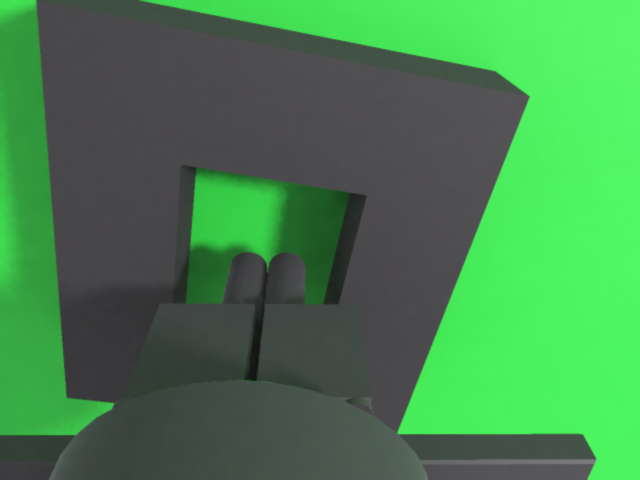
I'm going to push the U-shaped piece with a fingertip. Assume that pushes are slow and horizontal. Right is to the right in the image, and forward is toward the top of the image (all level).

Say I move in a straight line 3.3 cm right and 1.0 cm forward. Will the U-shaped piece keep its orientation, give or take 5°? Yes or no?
No

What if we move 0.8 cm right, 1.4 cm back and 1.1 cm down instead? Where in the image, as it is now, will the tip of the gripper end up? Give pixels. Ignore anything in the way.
[299, 303]

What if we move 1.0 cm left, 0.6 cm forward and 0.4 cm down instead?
[228, 261]

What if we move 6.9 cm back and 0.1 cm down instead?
[279, 458]
